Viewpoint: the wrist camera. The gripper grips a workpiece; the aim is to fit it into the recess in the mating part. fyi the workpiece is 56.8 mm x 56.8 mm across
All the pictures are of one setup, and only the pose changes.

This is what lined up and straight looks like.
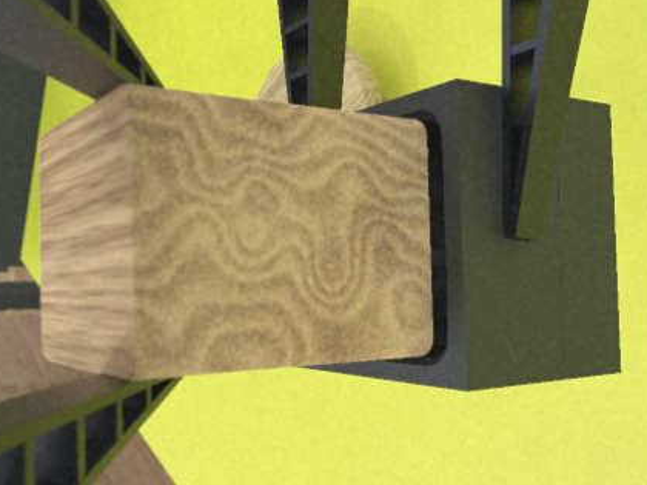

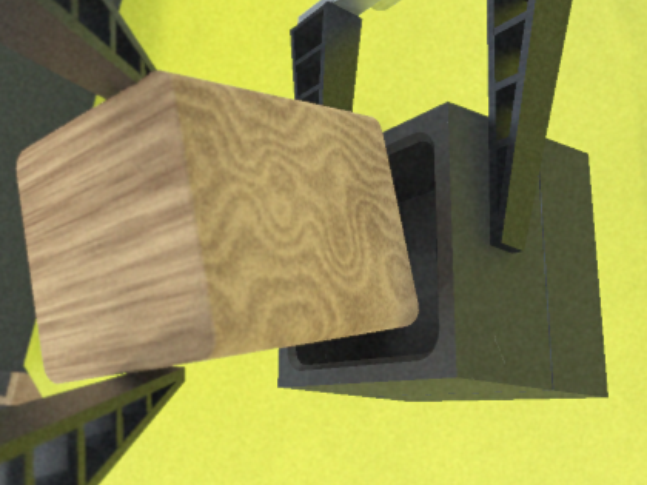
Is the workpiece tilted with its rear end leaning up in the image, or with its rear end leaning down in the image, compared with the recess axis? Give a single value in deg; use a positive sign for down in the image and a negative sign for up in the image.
8

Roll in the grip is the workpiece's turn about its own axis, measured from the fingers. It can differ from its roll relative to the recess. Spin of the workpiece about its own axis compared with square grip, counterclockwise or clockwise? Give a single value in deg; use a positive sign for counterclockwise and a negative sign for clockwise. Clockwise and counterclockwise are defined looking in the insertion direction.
10

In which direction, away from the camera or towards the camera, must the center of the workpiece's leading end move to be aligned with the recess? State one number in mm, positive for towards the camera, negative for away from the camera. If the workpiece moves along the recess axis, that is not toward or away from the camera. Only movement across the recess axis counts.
3.9

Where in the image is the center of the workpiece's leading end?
(311, 240)

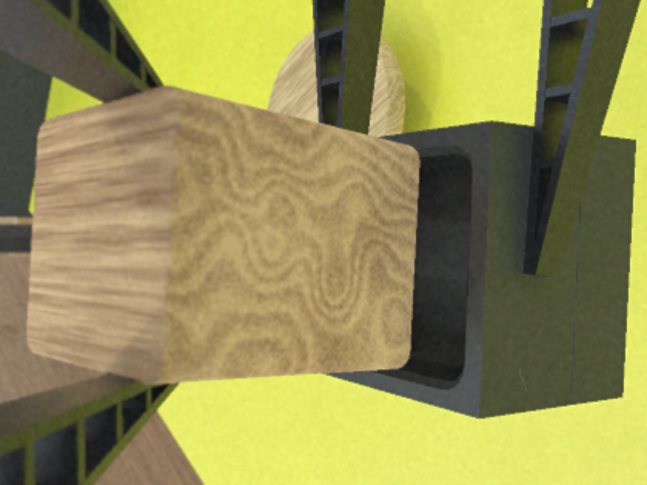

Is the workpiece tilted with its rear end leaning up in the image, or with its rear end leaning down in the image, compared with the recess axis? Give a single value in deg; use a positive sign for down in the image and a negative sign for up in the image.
-3

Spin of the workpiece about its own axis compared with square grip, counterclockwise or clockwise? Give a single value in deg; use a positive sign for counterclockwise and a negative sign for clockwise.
-4

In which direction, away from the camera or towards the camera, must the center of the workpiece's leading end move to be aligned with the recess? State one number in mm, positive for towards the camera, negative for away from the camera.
5.8

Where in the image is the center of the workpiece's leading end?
(327, 255)

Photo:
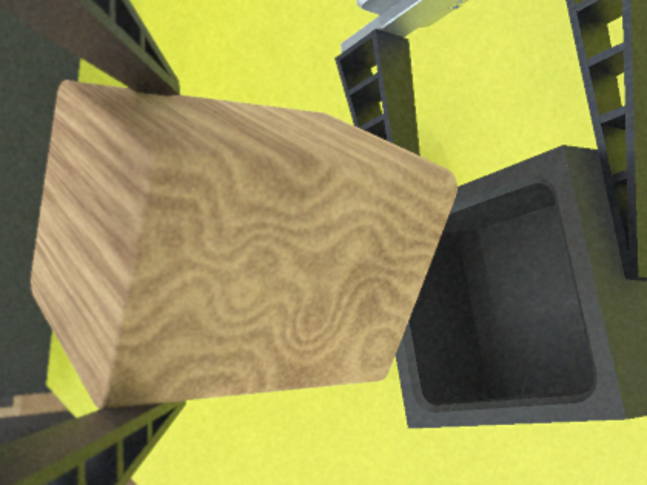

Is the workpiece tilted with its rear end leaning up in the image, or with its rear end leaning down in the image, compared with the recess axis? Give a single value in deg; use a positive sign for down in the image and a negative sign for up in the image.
0

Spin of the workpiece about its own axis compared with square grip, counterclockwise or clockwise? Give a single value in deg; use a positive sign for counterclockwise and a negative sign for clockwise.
-28

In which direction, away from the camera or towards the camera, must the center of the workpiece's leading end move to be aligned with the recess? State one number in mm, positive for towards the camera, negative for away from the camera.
3.6

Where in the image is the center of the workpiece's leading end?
(348, 240)

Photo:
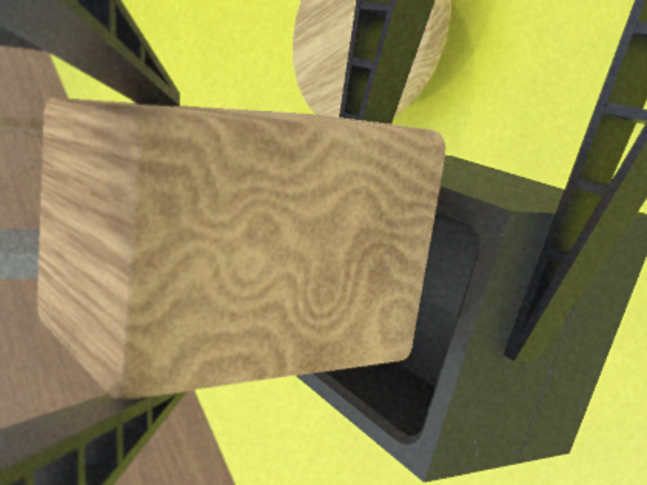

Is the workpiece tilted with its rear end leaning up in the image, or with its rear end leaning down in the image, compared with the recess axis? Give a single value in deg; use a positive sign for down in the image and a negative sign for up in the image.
2

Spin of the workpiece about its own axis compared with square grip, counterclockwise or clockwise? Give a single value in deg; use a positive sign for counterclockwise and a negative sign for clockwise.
-17

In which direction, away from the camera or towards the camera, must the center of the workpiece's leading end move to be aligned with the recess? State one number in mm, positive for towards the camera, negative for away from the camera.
-2.5

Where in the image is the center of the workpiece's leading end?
(349, 228)
